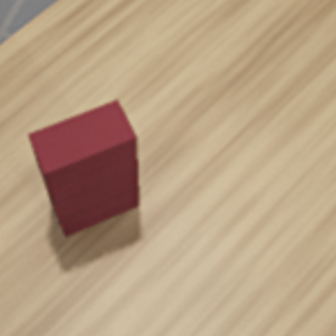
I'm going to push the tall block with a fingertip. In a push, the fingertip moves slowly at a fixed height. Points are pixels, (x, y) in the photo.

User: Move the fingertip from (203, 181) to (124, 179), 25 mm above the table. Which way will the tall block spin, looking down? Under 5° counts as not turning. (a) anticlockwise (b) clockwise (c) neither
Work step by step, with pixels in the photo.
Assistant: In the photo, it goes mostly left.
The center of mass is at (89, 173). Projected to the push's height, it's at (90, 179).
The push's line passes through the center of mass.
Pushing left, through the center of mass, slides it with almost no turn.
Answer: c
